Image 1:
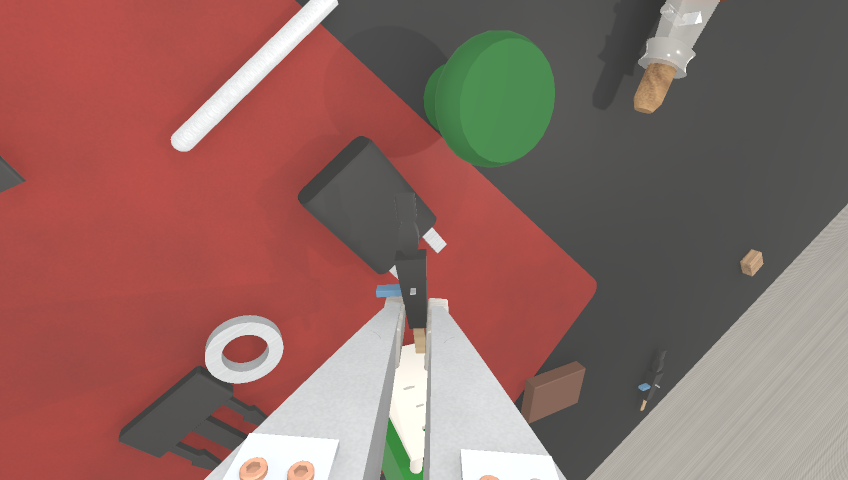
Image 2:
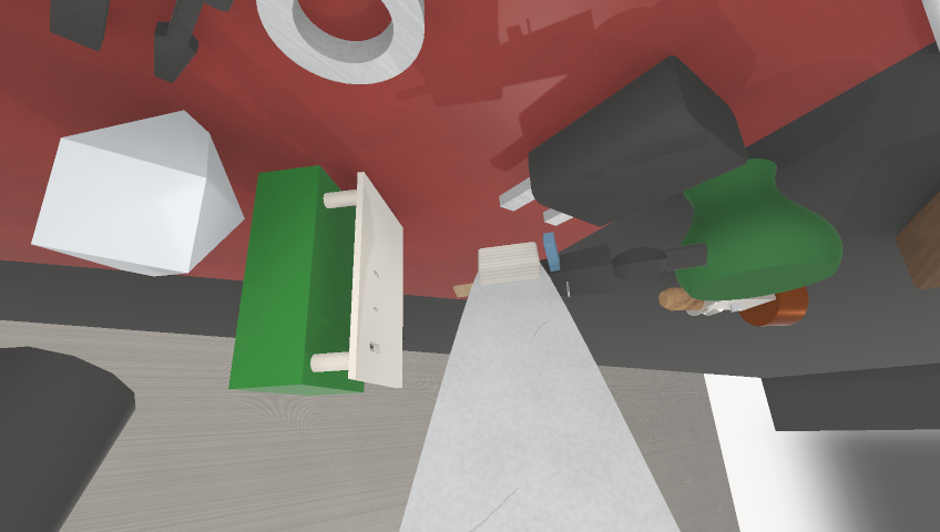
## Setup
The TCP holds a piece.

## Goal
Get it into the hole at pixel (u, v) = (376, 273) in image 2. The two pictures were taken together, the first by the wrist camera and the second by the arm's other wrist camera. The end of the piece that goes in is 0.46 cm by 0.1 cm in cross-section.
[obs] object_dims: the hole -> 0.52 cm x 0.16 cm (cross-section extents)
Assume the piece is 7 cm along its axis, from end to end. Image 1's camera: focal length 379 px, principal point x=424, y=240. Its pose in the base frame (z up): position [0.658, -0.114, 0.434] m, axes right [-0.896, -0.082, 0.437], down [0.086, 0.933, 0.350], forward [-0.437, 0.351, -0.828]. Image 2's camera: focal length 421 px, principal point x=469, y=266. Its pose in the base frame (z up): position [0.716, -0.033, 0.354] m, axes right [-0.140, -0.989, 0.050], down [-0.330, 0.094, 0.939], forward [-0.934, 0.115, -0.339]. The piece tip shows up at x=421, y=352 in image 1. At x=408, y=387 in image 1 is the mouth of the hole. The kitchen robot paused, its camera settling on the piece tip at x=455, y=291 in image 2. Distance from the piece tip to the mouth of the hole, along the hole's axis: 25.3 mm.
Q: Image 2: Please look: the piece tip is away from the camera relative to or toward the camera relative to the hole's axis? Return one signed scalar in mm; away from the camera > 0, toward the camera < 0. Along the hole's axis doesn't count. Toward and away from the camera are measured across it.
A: -2
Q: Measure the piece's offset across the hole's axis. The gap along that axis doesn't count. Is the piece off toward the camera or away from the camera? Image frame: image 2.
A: toward the camera
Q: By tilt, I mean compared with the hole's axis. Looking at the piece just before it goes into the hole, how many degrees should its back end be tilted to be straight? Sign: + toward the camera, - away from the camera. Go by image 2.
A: -9.4°
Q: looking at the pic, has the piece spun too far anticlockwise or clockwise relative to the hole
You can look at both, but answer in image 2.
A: clockwise
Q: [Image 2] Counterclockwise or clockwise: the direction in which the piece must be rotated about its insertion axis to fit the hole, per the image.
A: counterclockwise
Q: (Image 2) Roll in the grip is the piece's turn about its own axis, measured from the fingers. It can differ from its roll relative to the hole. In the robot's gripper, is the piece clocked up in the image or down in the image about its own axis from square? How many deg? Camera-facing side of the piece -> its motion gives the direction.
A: Unclear from this view: probably between 20.0 degrees up and 8.0 degrees down. I'd look again from closer, or from another side.
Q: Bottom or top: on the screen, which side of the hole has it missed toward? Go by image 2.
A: bottom
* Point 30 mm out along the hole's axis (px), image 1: x=413, y=332
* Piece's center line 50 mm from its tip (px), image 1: x=409, y=245
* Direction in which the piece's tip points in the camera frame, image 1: [0.08, 0.91, 0.42]
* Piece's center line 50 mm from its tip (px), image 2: x=626, y=266
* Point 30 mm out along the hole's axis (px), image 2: x=469, y=264
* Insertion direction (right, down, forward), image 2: [-0.99, 0.09, 0.11]
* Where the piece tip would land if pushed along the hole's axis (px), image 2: x=376, y=298
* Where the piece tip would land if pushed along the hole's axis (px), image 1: x=416, y=399
